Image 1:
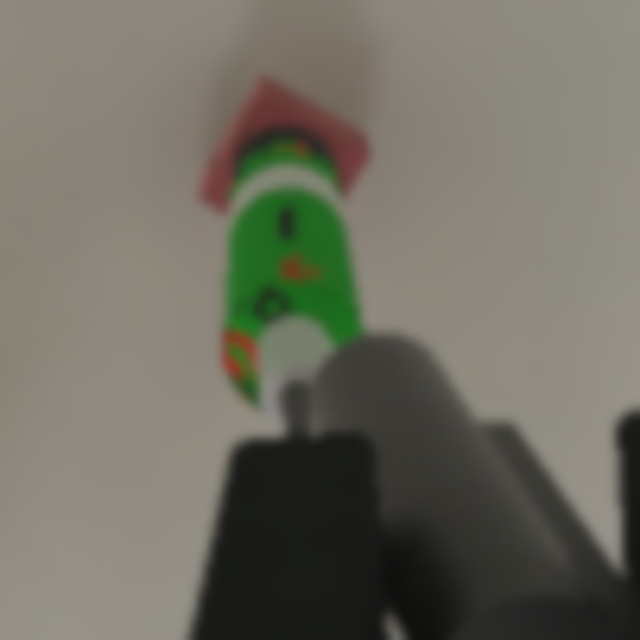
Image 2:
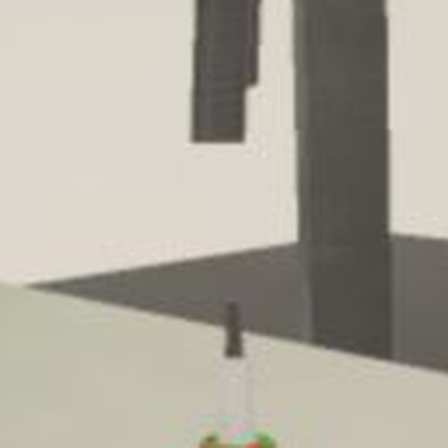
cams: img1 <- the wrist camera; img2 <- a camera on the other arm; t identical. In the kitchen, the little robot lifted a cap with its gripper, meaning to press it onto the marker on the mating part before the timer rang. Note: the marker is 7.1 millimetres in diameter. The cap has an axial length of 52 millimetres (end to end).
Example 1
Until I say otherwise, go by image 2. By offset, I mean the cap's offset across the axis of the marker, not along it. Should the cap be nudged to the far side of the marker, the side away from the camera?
No

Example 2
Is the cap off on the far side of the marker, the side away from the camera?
Yes

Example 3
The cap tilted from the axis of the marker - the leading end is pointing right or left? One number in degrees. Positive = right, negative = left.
-4

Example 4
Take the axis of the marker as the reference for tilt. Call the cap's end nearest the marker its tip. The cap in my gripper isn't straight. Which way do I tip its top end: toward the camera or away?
Toward the camera.

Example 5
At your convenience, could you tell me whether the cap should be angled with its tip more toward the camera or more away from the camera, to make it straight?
Away
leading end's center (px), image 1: (379, 399)
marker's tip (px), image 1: (298, 435)
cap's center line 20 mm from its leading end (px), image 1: (425, 487)
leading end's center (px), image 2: (217, 143)
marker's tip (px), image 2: (232, 299)
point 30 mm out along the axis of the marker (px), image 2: (226, 129)
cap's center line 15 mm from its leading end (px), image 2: (220, 59)
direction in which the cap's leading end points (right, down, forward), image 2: [-0.03, 0.99, 0.12]
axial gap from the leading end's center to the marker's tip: 26.7 mm
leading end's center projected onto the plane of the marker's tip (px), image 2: (222, 288)
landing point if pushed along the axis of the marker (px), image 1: (362, 305)
